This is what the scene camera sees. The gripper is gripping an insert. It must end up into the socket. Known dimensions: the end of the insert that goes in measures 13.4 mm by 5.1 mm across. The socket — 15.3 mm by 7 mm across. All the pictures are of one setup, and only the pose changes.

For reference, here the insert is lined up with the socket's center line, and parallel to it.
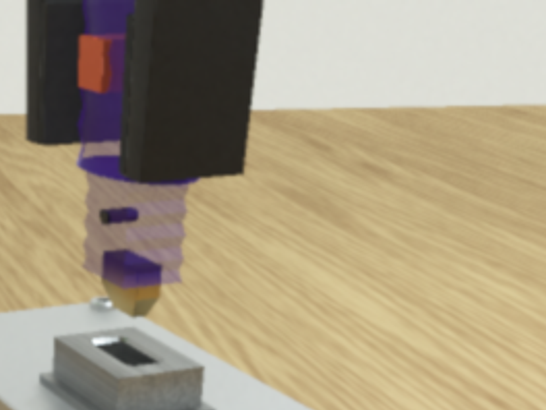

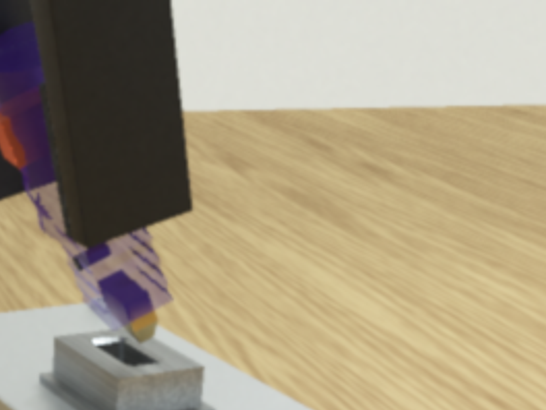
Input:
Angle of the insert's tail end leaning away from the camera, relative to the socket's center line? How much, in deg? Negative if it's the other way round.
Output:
-13
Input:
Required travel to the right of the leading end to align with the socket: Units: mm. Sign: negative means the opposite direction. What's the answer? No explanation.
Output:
-2
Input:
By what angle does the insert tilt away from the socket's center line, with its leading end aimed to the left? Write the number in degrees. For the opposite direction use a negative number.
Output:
-21
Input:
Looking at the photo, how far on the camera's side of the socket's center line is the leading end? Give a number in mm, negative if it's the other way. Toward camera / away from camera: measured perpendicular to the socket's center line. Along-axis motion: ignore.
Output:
+3
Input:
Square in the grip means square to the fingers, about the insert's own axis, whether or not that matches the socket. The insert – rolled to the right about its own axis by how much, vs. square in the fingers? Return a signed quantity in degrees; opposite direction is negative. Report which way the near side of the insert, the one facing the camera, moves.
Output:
-8
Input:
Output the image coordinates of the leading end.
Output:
(139, 332)
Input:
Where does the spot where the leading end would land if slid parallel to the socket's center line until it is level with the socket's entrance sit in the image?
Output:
(137, 356)
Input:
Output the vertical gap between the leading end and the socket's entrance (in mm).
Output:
5

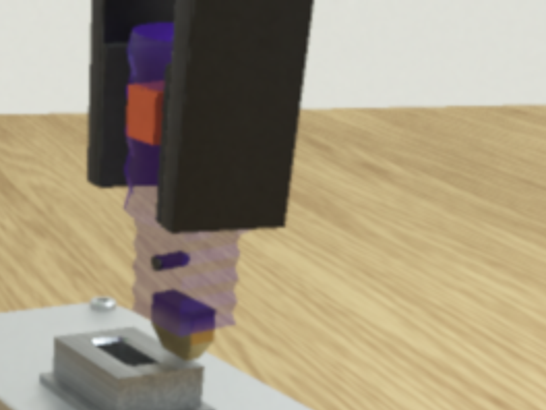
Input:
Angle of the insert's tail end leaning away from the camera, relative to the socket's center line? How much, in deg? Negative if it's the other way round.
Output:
-3
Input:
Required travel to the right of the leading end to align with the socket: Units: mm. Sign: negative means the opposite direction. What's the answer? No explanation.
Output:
-10
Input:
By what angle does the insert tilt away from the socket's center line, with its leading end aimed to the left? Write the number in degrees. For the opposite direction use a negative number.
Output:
-2
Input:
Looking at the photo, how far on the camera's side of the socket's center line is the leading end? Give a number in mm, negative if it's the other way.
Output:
+3
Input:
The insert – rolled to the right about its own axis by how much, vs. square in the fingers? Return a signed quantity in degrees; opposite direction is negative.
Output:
+12
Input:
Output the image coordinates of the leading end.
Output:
(180, 352)
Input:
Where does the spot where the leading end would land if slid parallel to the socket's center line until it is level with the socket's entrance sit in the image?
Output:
(180, 358)
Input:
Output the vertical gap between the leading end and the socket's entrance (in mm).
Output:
1

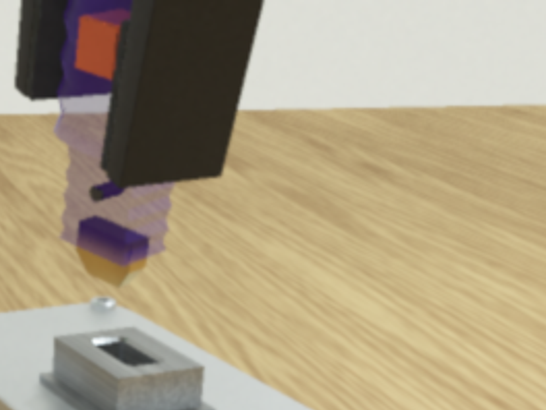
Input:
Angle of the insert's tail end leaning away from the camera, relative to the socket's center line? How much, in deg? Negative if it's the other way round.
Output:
-9
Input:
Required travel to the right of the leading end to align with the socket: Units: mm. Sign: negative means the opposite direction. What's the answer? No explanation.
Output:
+4
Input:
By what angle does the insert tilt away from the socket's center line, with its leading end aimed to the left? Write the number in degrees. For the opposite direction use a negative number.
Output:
+4
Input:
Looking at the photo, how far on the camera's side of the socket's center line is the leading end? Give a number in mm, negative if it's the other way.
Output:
-7
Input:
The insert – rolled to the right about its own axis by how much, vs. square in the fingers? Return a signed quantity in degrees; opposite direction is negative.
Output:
+20
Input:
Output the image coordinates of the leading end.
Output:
(108, 278)
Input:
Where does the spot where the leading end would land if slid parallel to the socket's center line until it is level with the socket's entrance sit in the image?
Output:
(105, 339)
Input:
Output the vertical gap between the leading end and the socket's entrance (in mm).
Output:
12

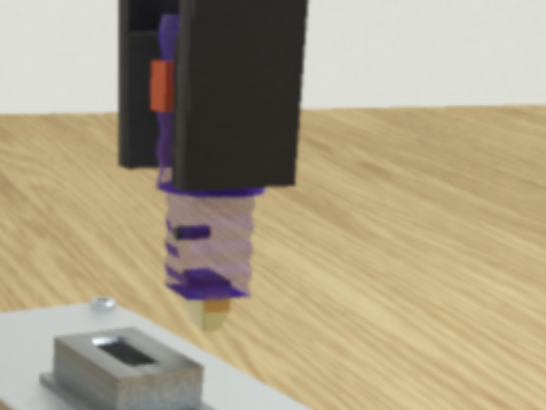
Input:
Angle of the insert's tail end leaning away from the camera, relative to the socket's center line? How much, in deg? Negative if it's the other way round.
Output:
+4
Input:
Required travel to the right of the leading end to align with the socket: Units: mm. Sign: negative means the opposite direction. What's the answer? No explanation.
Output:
-14
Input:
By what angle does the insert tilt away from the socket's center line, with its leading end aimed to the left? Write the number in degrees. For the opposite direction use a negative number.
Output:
-3
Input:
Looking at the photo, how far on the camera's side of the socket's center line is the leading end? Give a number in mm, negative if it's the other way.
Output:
-8
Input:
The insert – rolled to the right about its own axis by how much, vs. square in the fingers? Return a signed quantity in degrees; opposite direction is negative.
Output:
0
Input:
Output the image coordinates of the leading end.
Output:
(205, 326)
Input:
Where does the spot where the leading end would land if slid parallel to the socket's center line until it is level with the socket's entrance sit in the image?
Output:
(203, 342)
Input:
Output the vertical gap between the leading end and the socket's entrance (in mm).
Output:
3

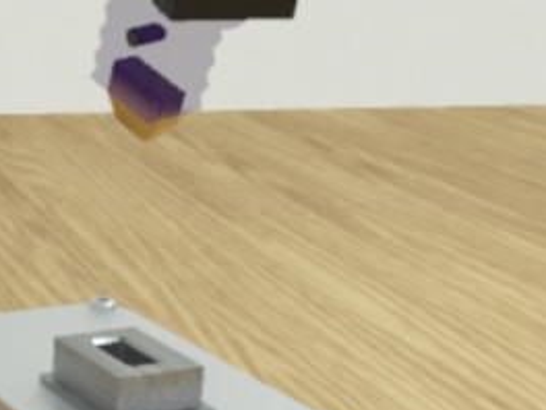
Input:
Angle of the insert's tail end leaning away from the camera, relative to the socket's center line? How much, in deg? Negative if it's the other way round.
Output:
-21
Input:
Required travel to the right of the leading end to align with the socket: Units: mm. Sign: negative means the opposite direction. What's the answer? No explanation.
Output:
+1
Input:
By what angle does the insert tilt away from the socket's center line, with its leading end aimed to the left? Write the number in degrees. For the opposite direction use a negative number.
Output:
+10
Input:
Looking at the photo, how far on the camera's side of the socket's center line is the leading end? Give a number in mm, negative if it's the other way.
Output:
+2
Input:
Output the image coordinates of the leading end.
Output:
(136, 128)
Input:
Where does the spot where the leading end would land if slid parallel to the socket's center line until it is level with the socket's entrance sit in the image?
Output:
(123, 354)
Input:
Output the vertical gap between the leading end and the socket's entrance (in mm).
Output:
41

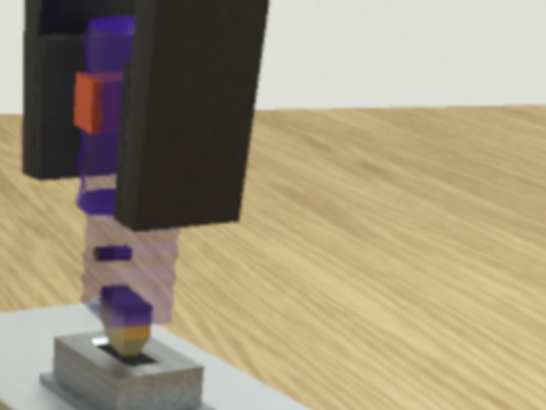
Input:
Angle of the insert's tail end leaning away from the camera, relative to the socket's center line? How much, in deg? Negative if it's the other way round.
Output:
-2
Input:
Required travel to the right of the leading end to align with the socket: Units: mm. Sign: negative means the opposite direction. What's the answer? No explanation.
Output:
+1
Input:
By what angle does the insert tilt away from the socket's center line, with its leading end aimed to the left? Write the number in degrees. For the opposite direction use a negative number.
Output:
+1
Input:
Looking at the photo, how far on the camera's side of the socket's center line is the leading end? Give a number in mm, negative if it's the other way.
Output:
+4
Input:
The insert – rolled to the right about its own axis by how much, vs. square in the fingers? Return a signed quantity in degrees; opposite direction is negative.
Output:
-8
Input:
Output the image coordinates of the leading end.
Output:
(122, 347)
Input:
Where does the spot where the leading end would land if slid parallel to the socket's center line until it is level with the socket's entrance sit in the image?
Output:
(122, 357)
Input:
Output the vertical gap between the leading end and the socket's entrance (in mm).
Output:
2

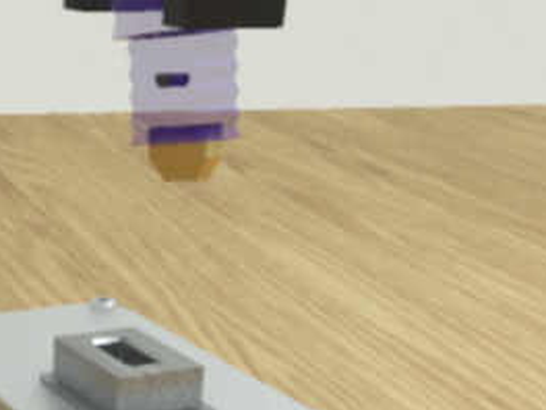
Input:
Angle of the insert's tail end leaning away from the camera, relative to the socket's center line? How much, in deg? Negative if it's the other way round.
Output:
+8
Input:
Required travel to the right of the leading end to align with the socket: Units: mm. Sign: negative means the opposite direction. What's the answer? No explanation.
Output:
-9
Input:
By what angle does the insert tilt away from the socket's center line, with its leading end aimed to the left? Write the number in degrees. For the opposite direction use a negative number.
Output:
-6
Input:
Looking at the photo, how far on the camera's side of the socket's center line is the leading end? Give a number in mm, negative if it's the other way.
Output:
-11
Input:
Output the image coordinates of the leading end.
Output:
(186, 180)
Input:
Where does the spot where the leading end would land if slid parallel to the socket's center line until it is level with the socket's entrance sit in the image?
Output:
(174, 335)
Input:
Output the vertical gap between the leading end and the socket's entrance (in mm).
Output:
30
